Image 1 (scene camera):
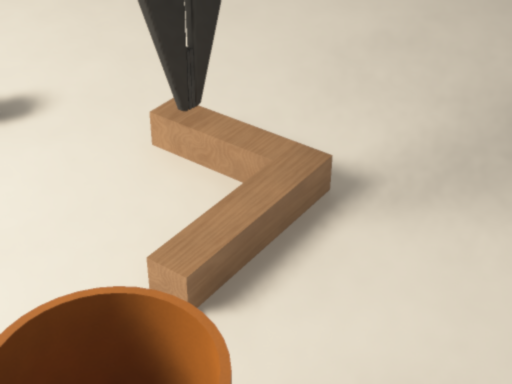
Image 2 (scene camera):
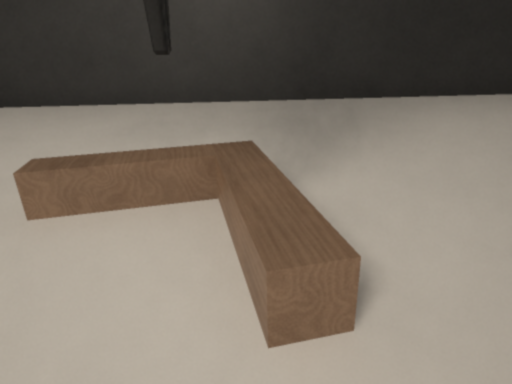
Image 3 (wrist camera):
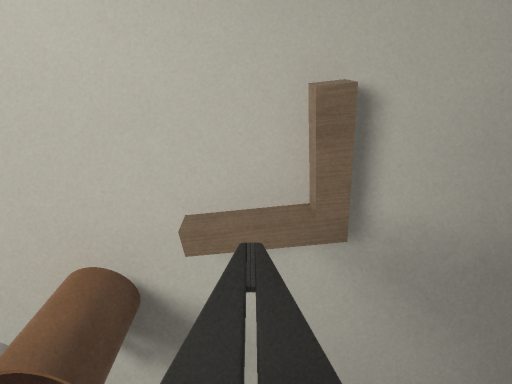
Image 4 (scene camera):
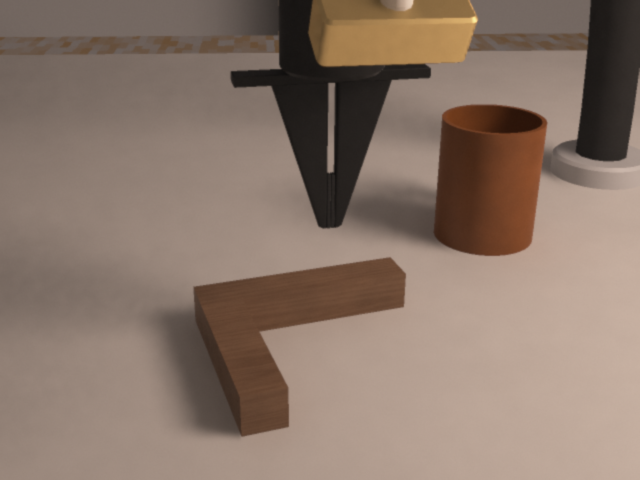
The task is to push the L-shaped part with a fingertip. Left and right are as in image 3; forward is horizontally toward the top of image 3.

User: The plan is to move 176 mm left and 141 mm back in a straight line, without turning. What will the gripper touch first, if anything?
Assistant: The mug
